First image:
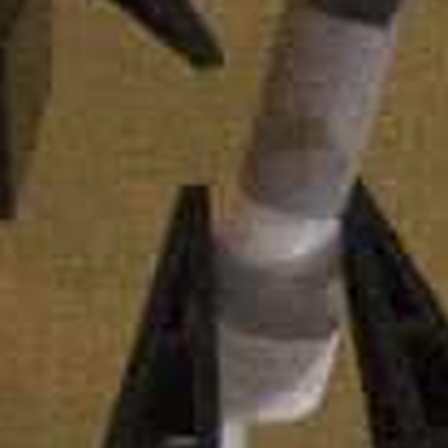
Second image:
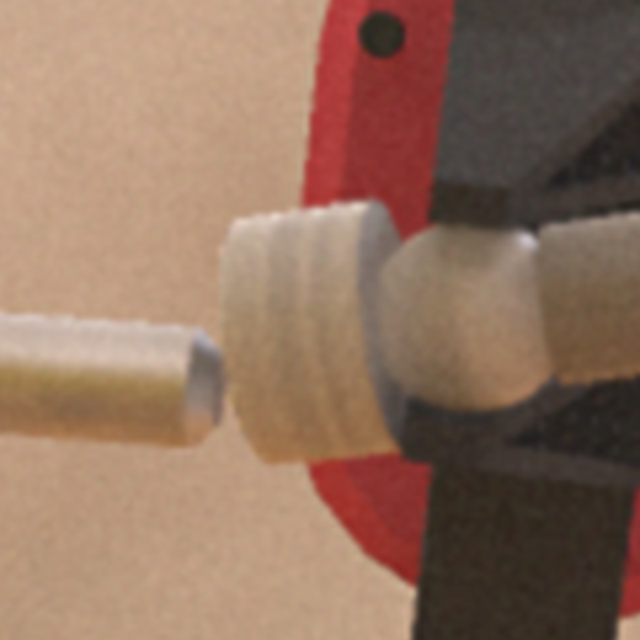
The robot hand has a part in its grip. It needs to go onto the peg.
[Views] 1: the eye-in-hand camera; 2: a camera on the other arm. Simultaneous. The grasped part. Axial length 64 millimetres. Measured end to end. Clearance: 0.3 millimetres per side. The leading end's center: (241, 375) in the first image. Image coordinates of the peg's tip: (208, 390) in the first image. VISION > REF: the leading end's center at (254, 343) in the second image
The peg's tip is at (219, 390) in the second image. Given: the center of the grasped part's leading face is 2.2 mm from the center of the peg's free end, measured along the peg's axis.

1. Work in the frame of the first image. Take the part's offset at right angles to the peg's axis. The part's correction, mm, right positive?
-3.4 mm

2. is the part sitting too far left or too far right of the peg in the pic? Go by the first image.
too far right
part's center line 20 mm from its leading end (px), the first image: (289, 203)
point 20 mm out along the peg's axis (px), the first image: (211, 226)
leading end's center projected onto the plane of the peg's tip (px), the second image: (222, 340)
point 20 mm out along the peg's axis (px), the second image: (509, 412)

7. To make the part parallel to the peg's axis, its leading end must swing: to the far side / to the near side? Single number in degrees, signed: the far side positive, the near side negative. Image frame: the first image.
6

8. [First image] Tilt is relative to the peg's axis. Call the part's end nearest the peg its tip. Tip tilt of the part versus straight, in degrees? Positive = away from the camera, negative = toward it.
-6°
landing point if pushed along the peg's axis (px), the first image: (240, 391)
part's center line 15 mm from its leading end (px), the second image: (467, 316)

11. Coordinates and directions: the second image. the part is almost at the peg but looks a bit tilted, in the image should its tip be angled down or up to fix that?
its tip should be angled up.
